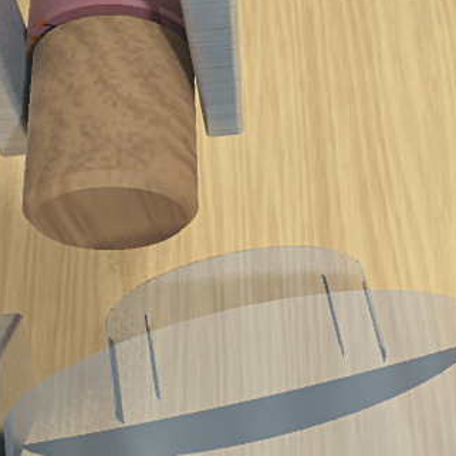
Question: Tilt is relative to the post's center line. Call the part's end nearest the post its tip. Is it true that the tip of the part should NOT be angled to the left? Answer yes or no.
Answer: yes
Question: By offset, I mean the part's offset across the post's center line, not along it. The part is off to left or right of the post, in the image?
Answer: Right
